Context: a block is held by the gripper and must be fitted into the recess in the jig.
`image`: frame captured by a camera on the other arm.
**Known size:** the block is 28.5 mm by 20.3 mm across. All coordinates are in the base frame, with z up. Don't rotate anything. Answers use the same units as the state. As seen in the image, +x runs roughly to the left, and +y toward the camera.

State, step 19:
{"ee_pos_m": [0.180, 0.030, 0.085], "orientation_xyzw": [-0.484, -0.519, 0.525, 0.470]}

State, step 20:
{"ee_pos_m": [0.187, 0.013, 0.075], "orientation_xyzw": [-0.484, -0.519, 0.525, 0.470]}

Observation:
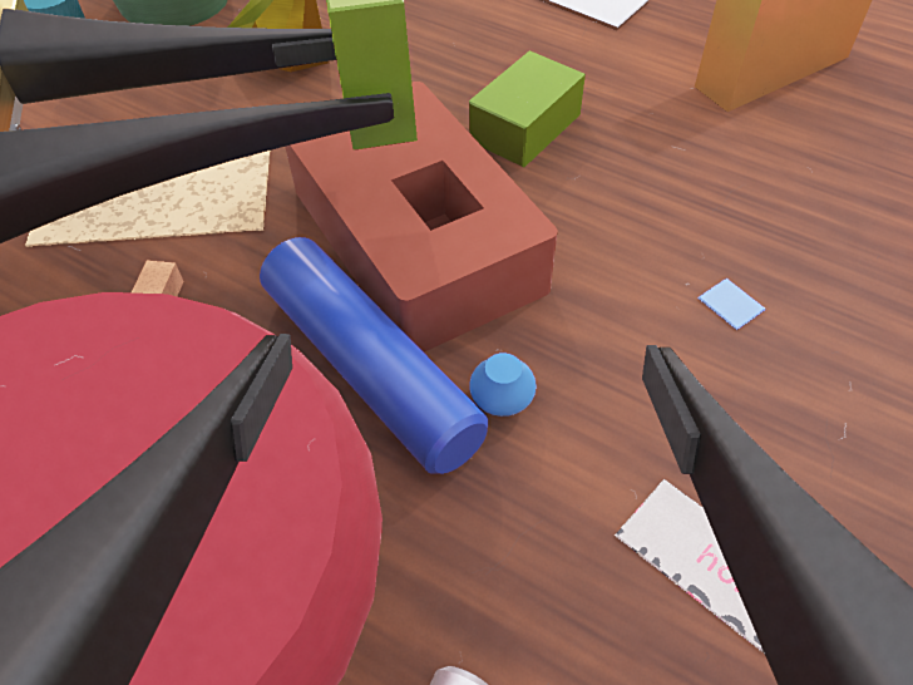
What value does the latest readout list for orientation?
[-0.484, -0.519, 0.525, 0.470]

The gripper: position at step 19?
[0.180, 0.030, 0.085]

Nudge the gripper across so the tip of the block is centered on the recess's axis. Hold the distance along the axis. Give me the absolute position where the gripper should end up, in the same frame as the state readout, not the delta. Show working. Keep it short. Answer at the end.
Now at [0.187, 0.013, 0.075]
Move by [-0.017, 0.005, 0.000]
x: 0.187 - 0.017 = 0.170
y: 0.013 + 0.005 = 0.018
z: 0.075 + 0.000 = 0.075
Answer: [0.170, 0.018, 0.075]
